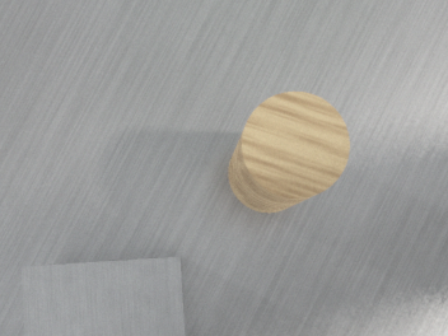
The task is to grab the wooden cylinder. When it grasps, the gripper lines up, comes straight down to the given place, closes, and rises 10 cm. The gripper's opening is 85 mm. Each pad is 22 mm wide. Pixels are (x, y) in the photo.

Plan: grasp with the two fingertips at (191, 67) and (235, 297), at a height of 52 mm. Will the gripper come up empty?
Yes.
